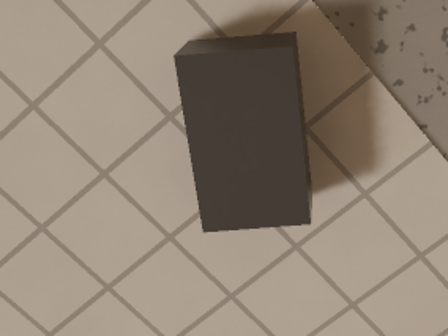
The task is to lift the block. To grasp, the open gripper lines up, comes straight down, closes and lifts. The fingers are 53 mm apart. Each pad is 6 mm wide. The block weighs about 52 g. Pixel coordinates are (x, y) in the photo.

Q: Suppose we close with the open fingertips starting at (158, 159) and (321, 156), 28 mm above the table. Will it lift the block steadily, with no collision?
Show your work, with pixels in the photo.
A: Way in: clear.
Between the pads: nothing. They close 3 mm short of it.
Answer: No.
